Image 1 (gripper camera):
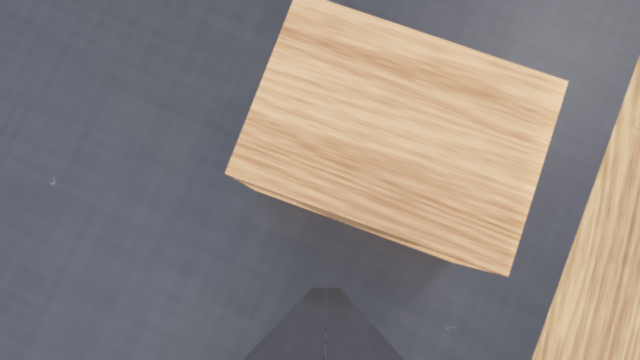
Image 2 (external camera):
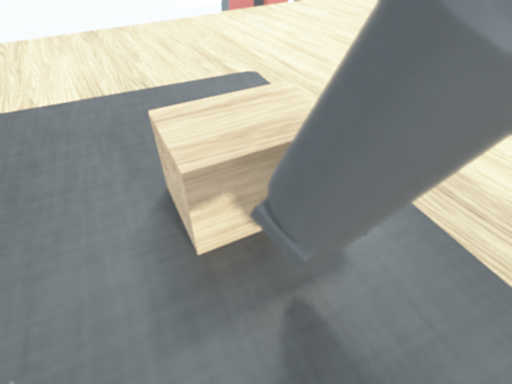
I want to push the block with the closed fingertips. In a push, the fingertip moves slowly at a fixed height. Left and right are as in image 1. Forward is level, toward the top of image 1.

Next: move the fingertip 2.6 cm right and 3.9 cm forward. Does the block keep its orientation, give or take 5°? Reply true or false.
false
